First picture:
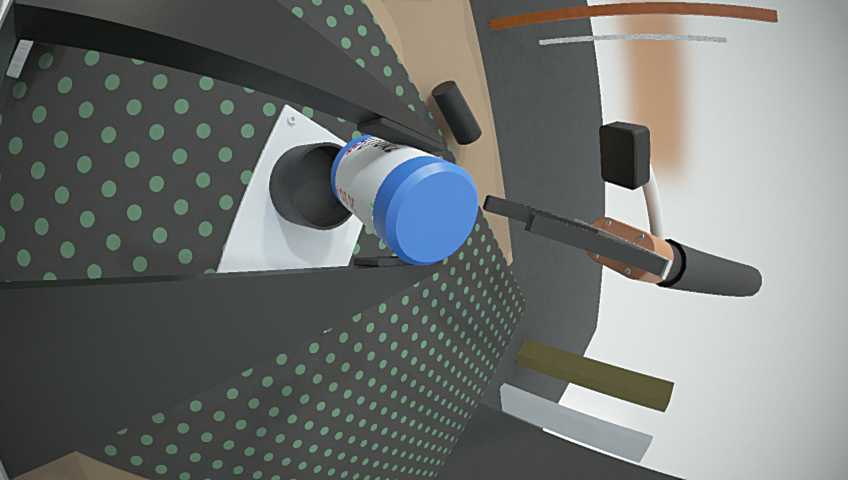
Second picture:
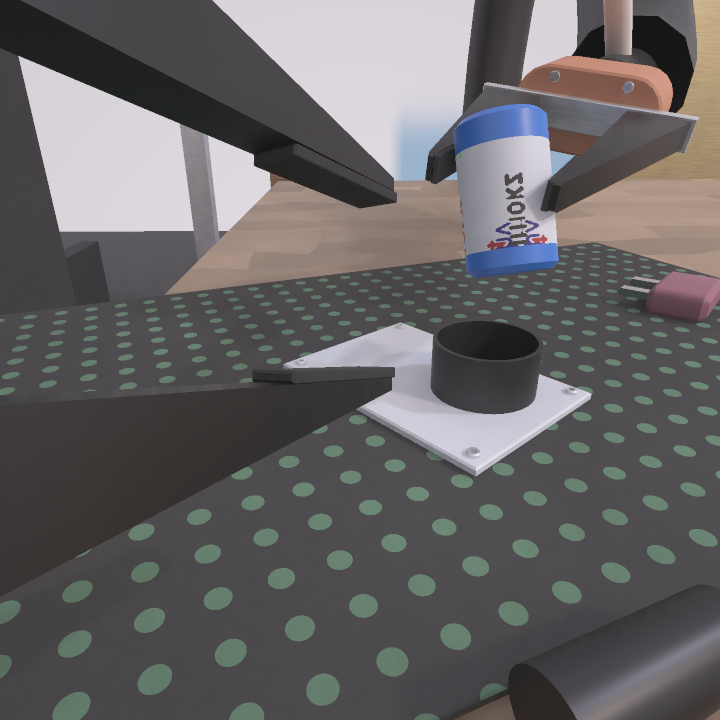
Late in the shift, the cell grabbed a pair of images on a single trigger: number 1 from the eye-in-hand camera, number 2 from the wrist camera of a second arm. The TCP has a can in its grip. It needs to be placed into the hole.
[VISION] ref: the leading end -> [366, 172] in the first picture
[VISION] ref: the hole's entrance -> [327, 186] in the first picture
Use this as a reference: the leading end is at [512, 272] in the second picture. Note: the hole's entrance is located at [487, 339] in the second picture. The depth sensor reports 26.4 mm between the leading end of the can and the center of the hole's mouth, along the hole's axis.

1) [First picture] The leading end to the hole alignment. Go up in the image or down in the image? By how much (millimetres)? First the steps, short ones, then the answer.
Leading end at [366, 172], hole at [327, 186]
Gap along the axis ≈ 26.4 mm
Pushed straight in, it lands at [329, 172]
Its miss has a component of 14.1 px up in the image
Scale that way ≈ 2.21 px/mm
Offset = 14.1 / 2.21 = 6.4 mm
=> down, 6.4 mm

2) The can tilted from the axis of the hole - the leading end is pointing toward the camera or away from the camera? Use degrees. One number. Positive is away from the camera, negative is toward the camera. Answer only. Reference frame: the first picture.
+15

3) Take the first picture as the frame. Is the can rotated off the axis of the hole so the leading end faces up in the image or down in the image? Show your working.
Leading end at [366, 172]
50 mm back along its center line: [435, 216]
If it were straight, that would be at [473, 176]
The difference has a component of 41.4 px down in the image
At about 3.45 px/mm, that's 41.4 / 3.45 = 12.0 mm
Its rear end leans asin(12.0 / 50) = 14° that way, so its leading end points up in the image
=> up

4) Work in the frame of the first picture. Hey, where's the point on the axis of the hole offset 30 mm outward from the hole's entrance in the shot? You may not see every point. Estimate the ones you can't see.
[370, 189]

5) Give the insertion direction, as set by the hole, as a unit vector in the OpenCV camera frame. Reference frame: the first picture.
[-0.74, -0.17, 0.65]

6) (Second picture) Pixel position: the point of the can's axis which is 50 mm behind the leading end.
[499, 124]

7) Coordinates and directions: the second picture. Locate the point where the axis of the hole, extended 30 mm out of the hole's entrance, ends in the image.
[495, 260]

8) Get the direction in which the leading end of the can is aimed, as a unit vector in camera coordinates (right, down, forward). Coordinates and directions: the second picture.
[0.11, 0.99, 0.10]

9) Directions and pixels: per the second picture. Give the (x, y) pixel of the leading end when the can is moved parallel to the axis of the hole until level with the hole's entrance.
[504, 342]

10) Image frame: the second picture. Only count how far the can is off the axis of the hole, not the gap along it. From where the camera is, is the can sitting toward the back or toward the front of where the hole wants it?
front

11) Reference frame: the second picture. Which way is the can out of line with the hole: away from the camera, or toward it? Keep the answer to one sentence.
It is out of line toward the camera.
